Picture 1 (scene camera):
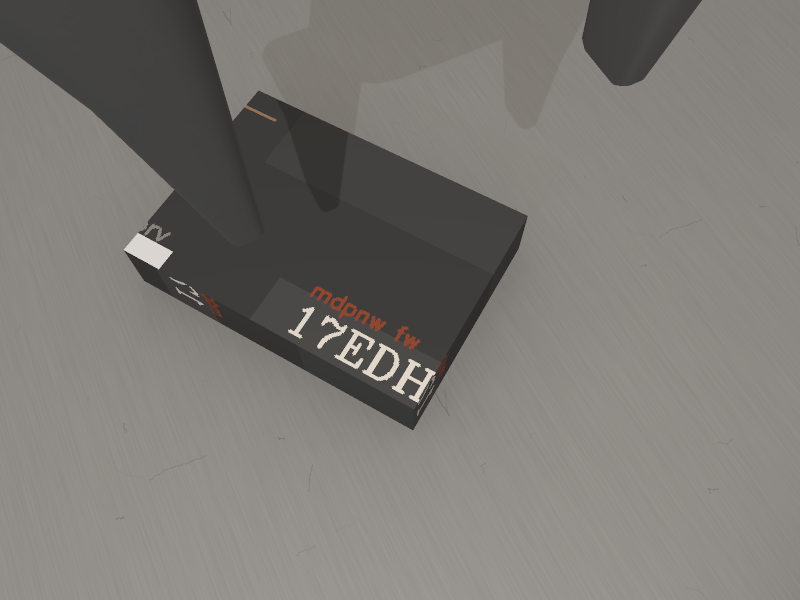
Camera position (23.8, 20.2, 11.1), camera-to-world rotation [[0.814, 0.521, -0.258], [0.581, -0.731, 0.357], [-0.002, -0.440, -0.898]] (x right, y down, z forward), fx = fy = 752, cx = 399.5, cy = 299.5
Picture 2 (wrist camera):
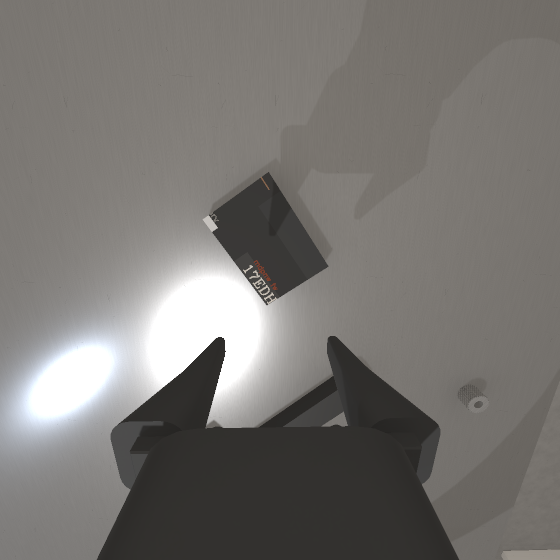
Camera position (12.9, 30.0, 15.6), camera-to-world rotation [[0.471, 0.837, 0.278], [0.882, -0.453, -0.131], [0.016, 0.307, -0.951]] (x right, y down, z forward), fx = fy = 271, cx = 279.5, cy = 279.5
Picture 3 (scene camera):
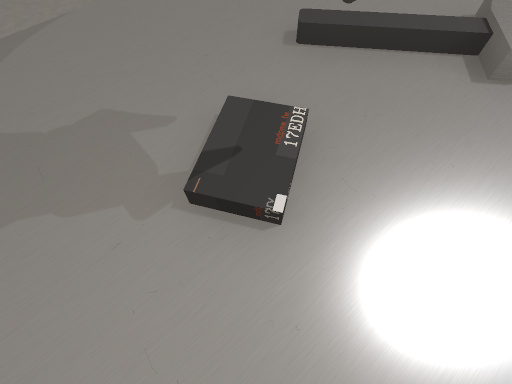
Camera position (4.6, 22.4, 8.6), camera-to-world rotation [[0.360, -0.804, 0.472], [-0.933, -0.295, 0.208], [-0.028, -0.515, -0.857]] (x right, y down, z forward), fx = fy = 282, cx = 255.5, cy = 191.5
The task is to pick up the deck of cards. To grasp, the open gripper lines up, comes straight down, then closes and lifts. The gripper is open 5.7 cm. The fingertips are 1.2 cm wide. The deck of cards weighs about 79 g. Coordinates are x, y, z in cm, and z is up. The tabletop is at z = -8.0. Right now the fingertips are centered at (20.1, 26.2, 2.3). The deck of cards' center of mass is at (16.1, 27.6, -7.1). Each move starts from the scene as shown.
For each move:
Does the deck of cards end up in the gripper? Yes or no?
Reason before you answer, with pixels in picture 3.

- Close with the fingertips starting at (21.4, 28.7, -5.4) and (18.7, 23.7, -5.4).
Open fingertips: (263, 83) and (319, 123)
Their height above the table: 2.6 cm
Way in: clear.
Between the pads: nothing. They close 0.8 cm short of it.
Answer: No

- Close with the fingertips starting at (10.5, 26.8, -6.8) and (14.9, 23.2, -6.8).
Open fingertips: (229, 223) and (308, 182)
Their height above the table: 1.2 cm
Way in: clear.
The fingers overlap it by 0.6 cm from their tips.
They meet a corner or a slope.
That's too steep for friction to hold.
Answer: No
